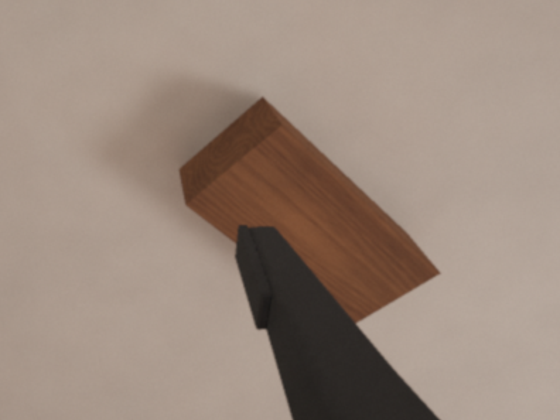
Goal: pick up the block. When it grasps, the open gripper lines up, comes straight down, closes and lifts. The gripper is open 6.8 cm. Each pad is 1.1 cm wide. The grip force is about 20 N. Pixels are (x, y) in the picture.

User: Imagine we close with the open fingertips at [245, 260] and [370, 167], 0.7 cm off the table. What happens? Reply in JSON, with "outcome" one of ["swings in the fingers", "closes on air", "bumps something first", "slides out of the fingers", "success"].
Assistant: {"outcome": "success"}
